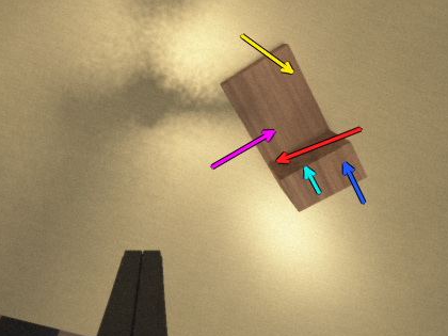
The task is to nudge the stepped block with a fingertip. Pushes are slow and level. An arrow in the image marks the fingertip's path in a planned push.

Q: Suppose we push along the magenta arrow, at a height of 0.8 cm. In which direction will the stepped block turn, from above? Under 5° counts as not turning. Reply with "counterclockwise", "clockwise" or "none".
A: clockwise
